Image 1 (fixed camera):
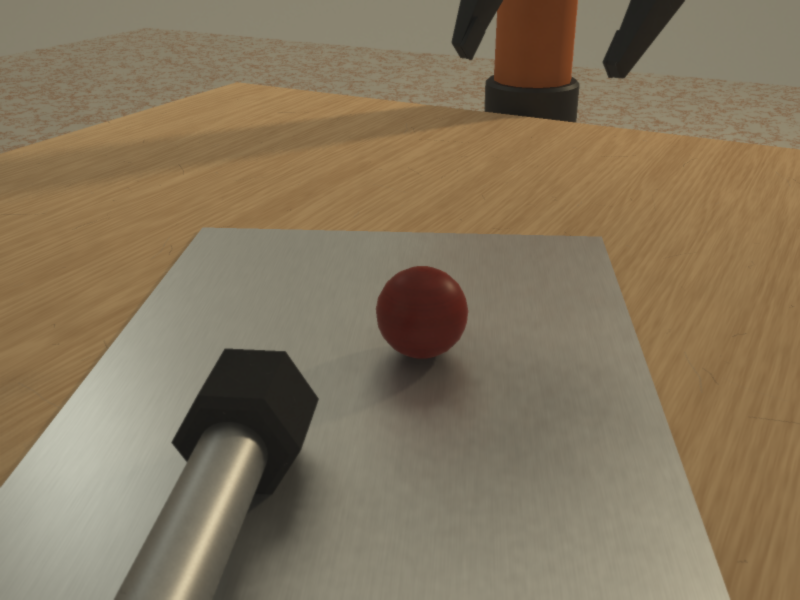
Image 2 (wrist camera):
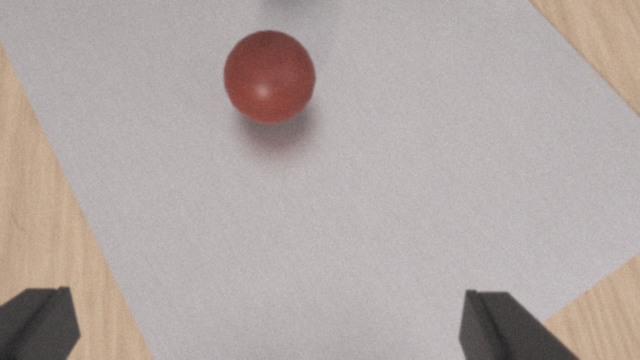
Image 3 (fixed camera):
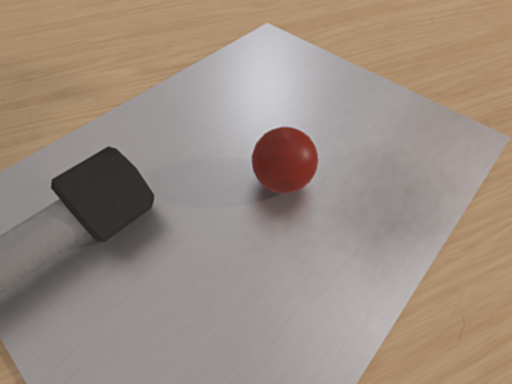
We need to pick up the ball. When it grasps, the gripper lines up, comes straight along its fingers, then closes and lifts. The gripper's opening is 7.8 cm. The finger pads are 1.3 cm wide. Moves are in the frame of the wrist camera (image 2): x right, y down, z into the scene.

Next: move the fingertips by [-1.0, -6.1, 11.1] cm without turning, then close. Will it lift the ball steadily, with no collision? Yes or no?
No

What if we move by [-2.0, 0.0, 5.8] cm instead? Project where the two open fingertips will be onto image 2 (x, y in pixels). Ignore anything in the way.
[102, 263] and [348, 265]

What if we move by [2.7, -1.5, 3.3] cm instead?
[238, 223] and [529, 225]

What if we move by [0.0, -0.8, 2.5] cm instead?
[123, 254] and [434, 256]
